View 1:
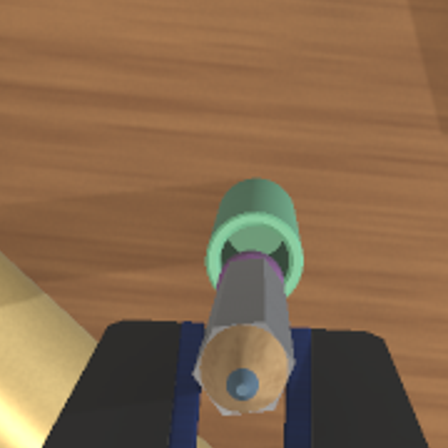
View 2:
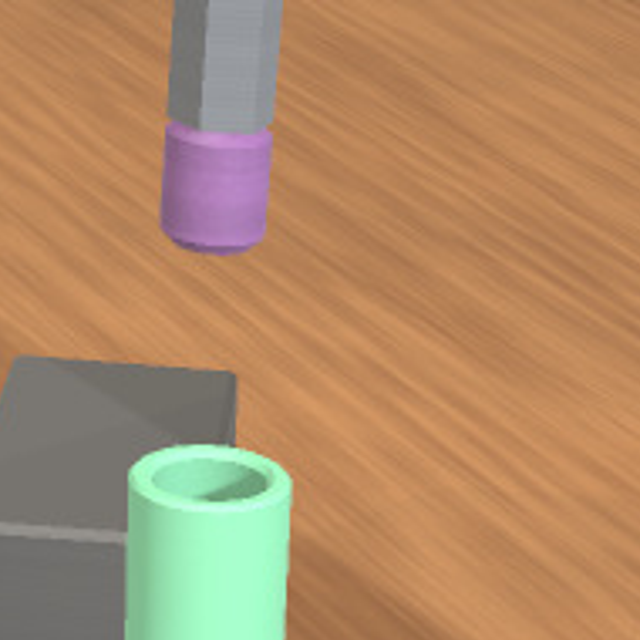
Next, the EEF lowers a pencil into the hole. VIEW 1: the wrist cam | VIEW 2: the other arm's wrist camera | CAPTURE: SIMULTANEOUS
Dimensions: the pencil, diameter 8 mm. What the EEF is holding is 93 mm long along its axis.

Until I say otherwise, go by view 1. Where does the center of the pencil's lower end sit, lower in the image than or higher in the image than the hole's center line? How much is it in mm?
0.4 mm lower
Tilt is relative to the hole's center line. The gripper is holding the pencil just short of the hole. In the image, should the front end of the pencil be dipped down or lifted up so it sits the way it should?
up
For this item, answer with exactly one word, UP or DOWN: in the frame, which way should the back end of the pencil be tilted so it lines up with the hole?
DOWN
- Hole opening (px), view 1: [254, 261]
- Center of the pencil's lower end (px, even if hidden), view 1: [251, 282]
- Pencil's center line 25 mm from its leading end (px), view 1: [249, 301]
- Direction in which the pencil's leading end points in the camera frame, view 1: [-0.02, -0.01, 1.00]
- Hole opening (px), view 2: [210, 474]
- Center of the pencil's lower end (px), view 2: [211, 242]
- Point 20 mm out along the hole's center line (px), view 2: [218, 227]
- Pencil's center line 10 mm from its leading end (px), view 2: [220, 110]
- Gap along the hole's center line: 18.8 mm
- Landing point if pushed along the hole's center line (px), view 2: [203, 474]
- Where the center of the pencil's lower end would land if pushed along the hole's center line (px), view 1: [252, 264]
